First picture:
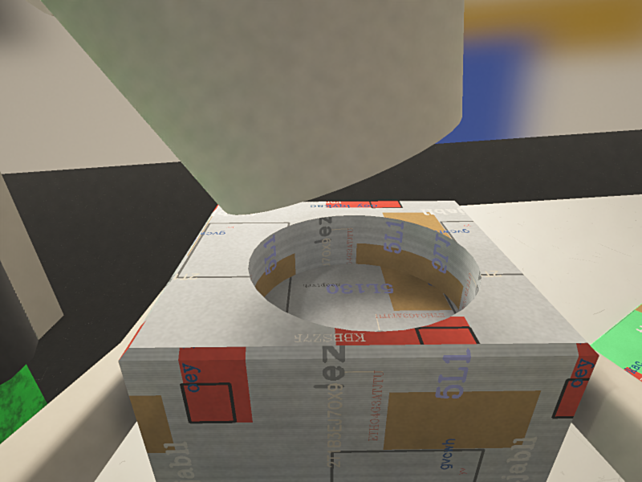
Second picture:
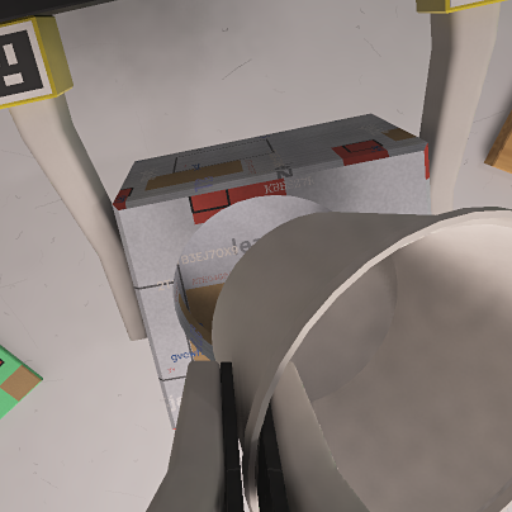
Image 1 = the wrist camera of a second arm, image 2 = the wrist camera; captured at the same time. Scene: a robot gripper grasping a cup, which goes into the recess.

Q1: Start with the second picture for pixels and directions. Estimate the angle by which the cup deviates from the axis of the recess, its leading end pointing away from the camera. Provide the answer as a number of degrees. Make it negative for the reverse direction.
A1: -7

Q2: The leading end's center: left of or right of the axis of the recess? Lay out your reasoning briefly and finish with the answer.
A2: Leading end at [309, 315], recess at [271, 292]
Gap along the axis ≈ 22.5 mm
Pushed straight in, it lands at [294, 274]
Its miss has a component of 27.2 px right
Scale that way ≈ 4.19 px/mm
Offset = 27.2 / 4.19 = 6.5 mm
Answer: Right

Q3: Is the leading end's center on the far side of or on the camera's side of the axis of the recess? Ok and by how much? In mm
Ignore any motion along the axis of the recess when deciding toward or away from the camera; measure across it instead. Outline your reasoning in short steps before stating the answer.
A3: The second picture: leading end at [309, 315], recess at [271, 292]
The first picture: leading end at [335, 158], recess at [361, 258]
Let g be the gap along the axis, d the offset away from the second picture's camera, and s the offset to the right in the second picture
s ≈ 6.5 mm
In the second picture it looks 6.5 mm out along the axis: 0.41 g + 0.91 d - 0.05 s = 6.5
In the first picture it looks 17.6 mm out along the axis: 0.88 g + 0.46 d - 0.13 s = 17.6
Solving: g = 22.3 mm, d = -2.5 mm
Answer: Camera's side, 2.5 mm
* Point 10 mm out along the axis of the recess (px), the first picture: [363, 214]
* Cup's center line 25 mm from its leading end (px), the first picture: [279, 8]
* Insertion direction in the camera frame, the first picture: [0.00, 0.90, 0.44]
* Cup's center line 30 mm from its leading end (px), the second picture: [406, 390]
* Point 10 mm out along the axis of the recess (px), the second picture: [276, 309]
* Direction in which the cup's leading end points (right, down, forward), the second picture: [-0.36, -0.37, 0.85]
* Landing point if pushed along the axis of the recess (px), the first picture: [334, 266]
